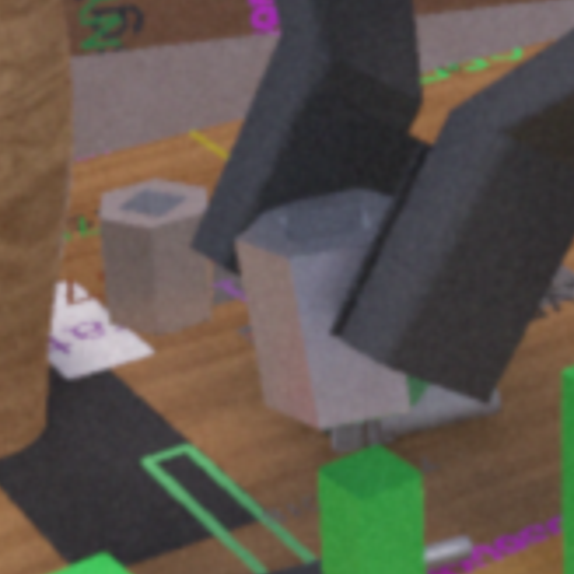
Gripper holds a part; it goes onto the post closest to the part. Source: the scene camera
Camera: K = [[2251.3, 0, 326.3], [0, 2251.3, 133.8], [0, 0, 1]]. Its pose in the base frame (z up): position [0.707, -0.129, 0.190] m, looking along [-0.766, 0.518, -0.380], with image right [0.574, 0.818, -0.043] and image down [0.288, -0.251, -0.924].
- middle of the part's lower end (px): (355, 389)
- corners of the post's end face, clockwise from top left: (315, 468), (378, 443), (424, 474), (360, 501)
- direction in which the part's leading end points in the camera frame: [0.16, 0.94, 0.31]
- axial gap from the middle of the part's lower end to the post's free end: 0.9 cm
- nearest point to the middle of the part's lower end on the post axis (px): (367, 410)
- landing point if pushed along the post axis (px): (357, 450)
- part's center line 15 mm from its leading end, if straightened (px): (350, 279)
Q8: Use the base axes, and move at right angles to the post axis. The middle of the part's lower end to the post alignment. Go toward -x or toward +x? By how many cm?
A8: 0.5 cm +x
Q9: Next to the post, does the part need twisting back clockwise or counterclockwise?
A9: counterclockwise
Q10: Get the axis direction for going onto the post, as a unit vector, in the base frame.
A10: [0.00, 0.00, -1.00]
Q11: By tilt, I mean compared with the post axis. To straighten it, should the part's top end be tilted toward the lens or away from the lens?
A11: Toward the lens, 4.2 degrees.
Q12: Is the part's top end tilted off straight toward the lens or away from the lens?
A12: Away from the lens, 4.2 degrees.
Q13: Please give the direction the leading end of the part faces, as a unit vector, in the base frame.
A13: [0.13, 0.06, -0.99]
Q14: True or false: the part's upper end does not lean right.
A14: true
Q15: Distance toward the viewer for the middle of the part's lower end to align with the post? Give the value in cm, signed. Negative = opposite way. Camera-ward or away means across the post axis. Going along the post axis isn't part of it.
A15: +0.5
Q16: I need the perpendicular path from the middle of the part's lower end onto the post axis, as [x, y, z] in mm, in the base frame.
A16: [5.1, -1.9, 0.0]
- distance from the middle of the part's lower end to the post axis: 0.5 cm
